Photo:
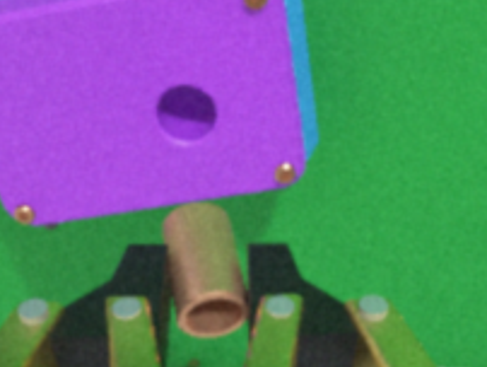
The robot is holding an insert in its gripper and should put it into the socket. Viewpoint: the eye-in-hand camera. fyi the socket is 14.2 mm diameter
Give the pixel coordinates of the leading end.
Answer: (196, 227)
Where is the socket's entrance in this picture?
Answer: (186, 116)
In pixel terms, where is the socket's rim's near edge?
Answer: (189, 87)
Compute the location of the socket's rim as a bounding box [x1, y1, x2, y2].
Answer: [156, 87, 216, 143]
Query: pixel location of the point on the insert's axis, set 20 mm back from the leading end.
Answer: (212, 305)
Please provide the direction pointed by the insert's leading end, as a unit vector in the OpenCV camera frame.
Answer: [-0.19, -0.79, 0.58]
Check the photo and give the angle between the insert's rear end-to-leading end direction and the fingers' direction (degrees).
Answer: 14°
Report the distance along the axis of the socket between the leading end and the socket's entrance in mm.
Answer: 36.8 mm
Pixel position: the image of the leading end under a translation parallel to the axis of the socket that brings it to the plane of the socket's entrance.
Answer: (205, 136)
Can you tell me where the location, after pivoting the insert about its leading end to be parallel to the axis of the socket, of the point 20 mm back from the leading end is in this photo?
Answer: (189, 293)
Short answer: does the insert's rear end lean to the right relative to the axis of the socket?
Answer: yes
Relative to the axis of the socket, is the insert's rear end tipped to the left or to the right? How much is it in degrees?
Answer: right, 13°
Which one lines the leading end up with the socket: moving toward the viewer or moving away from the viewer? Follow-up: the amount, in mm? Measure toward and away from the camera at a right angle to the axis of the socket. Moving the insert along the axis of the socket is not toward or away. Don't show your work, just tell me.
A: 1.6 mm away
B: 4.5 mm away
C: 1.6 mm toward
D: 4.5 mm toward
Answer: D
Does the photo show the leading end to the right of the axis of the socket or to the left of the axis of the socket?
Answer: right
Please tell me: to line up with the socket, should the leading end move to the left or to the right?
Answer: left
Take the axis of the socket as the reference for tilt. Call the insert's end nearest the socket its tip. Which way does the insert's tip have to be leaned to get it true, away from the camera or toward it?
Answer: Away
